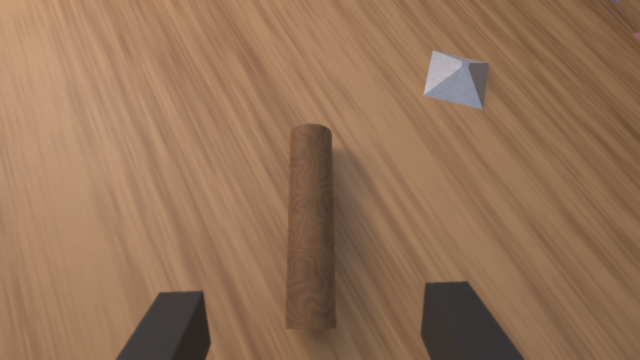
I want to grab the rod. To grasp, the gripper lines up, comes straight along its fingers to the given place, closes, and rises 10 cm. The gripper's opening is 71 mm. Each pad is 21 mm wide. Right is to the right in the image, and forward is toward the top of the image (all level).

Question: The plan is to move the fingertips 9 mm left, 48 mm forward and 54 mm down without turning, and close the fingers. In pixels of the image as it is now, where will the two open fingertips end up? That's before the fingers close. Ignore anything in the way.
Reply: (231, 216) and (365, 212)

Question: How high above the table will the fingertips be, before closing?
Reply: 13 mm

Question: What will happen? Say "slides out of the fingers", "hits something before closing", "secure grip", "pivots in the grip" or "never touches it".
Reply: secure grip
